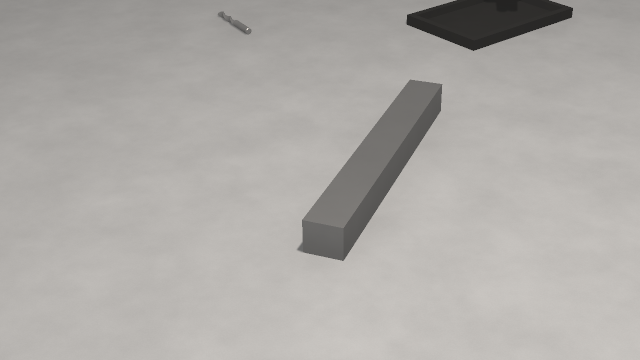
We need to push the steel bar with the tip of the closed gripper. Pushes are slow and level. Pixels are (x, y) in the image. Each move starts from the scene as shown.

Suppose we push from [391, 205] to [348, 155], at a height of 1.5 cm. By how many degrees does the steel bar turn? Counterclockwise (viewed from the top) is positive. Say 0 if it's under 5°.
-23

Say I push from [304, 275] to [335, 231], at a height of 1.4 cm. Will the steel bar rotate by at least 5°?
No.

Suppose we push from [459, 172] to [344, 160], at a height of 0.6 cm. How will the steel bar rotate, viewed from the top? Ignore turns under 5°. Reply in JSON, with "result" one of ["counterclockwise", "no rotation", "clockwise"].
{"result": "counterclockwise"}

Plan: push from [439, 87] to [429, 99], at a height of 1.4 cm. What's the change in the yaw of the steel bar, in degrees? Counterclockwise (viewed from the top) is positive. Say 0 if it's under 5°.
0

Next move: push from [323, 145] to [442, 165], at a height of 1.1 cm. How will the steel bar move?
It slides, and turns clockwise by about 30° (seen from above).

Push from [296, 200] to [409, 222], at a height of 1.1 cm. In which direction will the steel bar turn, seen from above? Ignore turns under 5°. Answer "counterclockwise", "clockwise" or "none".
counterclockwise
